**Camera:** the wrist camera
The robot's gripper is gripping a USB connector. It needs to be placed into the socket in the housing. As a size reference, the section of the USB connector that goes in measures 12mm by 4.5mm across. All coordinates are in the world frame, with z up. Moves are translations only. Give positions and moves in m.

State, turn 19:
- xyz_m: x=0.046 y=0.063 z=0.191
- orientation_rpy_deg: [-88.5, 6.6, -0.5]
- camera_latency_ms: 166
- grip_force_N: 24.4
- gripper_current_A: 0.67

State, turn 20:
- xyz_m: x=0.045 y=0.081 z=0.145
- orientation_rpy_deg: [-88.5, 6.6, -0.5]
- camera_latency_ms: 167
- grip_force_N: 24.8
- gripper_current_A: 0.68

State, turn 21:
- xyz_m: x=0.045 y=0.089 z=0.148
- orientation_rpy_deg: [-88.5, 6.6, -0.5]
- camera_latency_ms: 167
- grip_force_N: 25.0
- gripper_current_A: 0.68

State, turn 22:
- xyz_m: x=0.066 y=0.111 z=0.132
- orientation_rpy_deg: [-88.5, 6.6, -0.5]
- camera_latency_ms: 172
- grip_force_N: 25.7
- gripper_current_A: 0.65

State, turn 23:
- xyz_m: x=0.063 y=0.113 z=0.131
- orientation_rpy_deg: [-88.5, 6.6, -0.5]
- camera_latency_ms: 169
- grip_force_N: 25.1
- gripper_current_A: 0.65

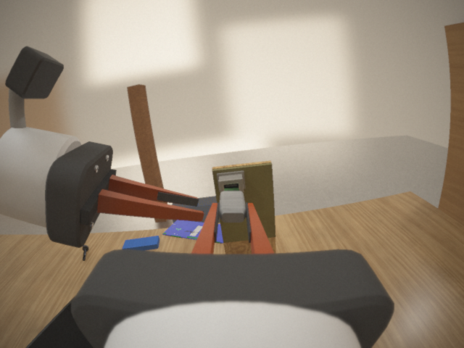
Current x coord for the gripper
0.063
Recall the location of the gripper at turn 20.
x=0.045 y=0.081 z=0.145
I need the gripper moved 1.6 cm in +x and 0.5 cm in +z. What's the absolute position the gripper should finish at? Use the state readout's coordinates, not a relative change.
x=0.079 y=0.113 z=0.136
